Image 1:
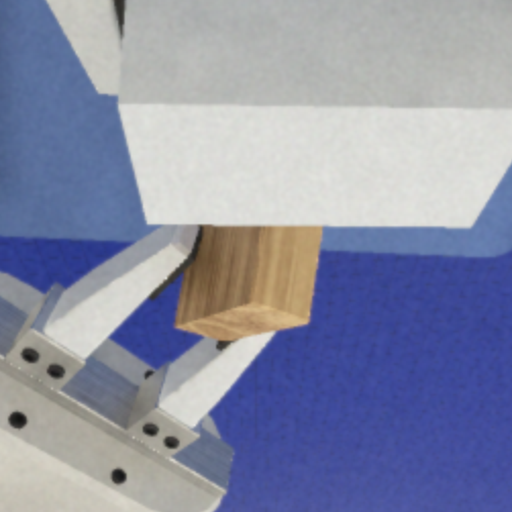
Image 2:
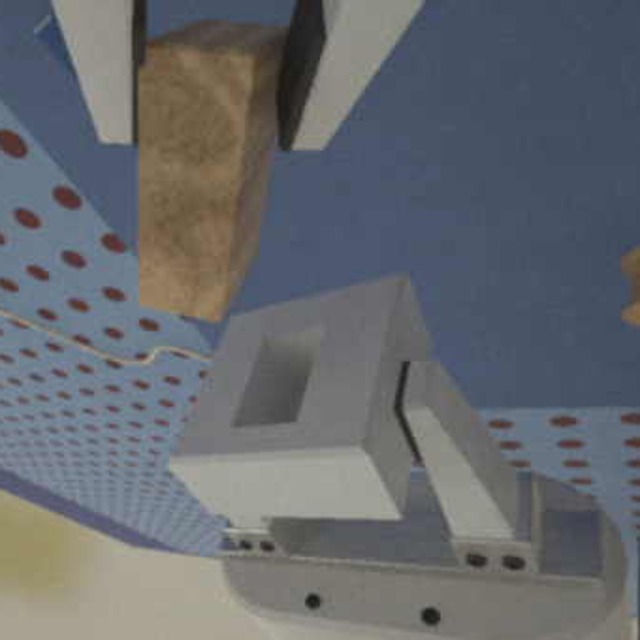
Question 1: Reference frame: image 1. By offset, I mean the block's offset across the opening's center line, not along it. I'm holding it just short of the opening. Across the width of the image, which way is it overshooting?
To the right.

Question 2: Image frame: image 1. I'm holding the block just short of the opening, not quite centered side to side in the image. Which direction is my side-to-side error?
Rightward.

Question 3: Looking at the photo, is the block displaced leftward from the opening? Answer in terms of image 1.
No

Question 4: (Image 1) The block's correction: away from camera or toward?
Away from the camera.

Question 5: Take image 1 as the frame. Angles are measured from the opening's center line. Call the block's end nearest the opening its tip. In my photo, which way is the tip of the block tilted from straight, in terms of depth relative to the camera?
Toward the camera

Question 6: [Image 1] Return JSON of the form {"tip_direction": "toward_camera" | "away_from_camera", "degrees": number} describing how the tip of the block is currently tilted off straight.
{"tip_direction": "toward_camera", "degrees": 12}

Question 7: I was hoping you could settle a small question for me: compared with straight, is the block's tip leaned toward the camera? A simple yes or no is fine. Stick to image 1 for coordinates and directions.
Yes

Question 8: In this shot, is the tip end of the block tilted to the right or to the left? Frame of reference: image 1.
It's tilted to the right.

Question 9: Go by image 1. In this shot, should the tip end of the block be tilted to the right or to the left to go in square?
It should be tilted to the left.

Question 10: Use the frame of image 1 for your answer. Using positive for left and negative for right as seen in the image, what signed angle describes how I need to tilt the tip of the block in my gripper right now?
32°
